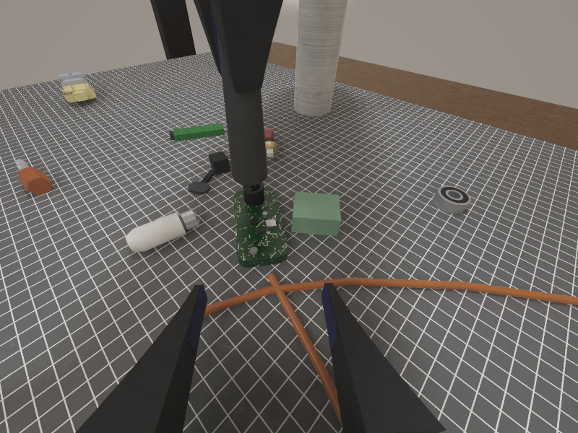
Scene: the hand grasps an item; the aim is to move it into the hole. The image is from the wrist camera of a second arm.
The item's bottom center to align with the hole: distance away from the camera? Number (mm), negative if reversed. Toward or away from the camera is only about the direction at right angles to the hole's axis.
5.7
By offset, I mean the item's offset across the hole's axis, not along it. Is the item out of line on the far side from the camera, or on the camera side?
On the camera side, 5.7 mm.
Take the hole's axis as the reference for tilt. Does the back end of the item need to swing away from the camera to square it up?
Yes
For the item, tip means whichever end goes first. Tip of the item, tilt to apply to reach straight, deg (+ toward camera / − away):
6°
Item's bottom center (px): [251, 185]
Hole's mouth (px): [253, 186]
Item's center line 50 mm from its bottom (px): [246, 133]
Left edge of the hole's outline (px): [246, 186]
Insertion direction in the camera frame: [-0.02, 0.70, 0.72]
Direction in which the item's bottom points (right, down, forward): [-0.03, 0.62, 0.78]
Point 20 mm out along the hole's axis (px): [251, 167]
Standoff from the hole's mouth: 5.1 mm
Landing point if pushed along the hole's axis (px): [251, 190]
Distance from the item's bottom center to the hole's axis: 6.0 mm
